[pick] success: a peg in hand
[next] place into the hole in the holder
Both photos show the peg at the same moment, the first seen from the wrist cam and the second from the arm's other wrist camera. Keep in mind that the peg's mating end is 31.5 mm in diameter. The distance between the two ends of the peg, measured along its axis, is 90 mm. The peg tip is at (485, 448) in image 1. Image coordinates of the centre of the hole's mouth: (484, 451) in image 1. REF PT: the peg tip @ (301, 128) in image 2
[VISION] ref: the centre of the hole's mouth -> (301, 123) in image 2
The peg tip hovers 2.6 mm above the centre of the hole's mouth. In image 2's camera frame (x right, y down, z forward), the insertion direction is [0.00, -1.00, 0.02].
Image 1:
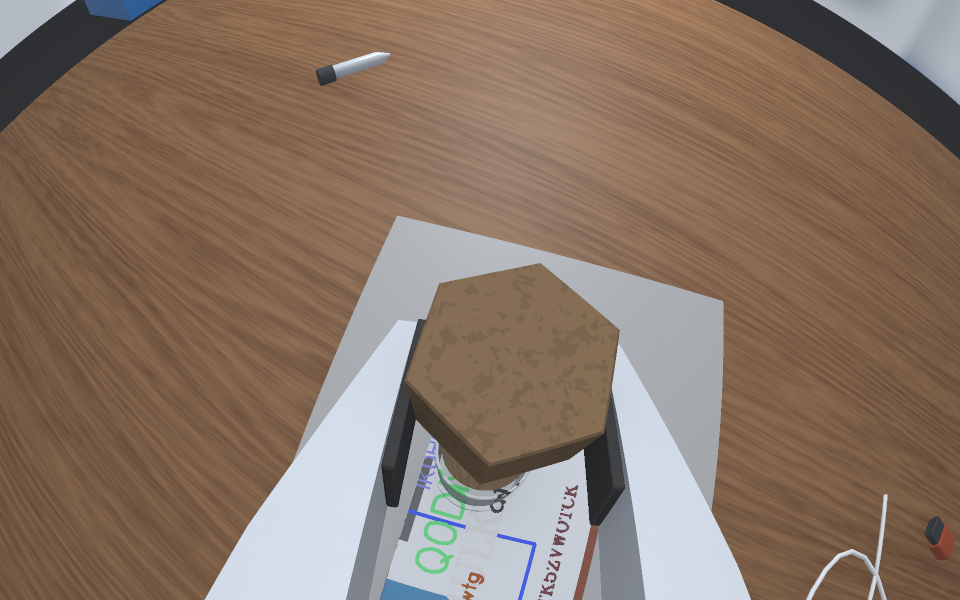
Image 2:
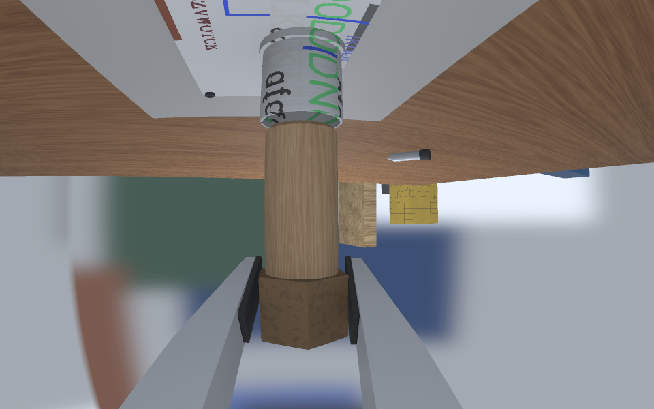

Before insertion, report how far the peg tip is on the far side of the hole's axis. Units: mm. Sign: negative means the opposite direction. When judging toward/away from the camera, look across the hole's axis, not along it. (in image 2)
0.5
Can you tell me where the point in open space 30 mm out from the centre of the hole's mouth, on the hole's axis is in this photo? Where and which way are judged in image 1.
(491, 433)
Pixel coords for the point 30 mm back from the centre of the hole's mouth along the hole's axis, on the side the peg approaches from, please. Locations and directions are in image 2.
(300, 190)
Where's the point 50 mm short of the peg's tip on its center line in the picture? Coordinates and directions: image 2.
(301, 243)
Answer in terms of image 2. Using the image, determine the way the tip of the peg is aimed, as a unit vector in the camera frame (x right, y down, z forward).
[0.00, -1.00, 0.02]
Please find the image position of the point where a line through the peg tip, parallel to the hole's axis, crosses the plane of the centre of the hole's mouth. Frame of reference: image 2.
(301, 123)
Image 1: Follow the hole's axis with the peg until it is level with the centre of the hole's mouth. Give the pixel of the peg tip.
(484, 449)
